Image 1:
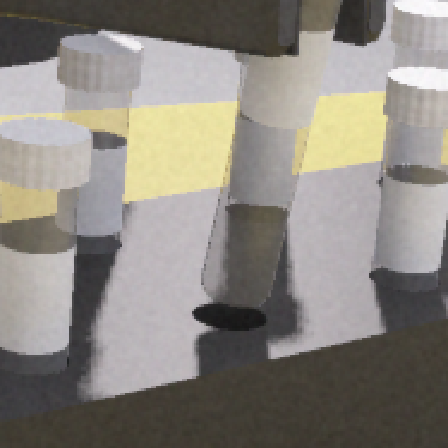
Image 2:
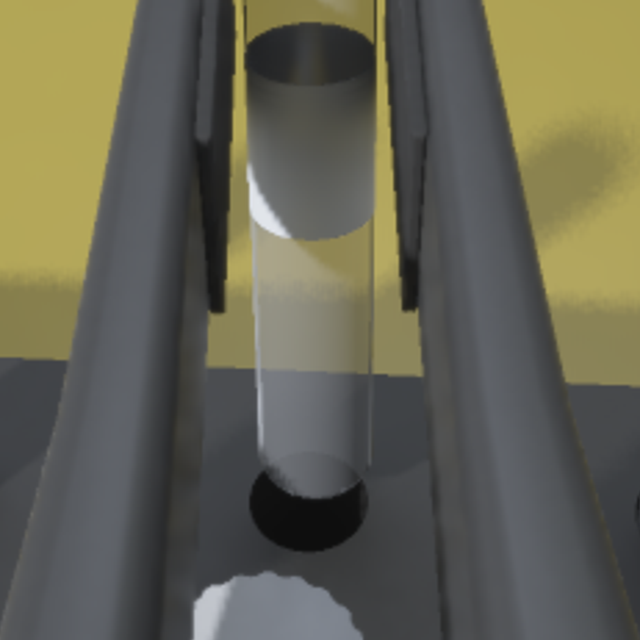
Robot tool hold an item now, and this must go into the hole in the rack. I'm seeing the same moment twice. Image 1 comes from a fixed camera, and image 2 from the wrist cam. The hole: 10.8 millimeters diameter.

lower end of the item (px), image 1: (234, 292)
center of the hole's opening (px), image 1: (229, 316)
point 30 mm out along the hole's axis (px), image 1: (249, 113)
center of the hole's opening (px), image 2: (308, 500)
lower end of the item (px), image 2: (316, 461)
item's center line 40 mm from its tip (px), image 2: (310, 69)
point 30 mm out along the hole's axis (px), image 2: (304, 266)
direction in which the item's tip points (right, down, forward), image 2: [0.01, 0.88, 0.48]
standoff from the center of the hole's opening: 4.2 mm
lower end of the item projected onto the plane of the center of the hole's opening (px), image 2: (316, 490)
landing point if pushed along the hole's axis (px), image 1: (231, 319)
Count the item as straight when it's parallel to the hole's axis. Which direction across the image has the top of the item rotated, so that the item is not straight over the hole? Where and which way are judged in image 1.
Right
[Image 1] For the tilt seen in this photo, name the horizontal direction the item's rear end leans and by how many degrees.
Right, 7°
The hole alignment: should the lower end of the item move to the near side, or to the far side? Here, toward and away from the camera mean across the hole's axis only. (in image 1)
far side
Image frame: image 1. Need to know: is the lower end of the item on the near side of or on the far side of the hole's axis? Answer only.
near side
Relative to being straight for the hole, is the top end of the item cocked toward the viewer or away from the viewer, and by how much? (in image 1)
Toward the viewer, 6°
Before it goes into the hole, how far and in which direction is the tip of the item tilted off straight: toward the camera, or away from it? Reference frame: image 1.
6° away from the camera
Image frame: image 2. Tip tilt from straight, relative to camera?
9° toward the camera.
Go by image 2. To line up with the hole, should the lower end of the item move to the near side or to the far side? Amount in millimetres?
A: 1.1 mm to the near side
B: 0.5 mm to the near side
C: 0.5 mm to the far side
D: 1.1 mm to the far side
A
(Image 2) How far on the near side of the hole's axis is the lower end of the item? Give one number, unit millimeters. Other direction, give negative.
-1.1
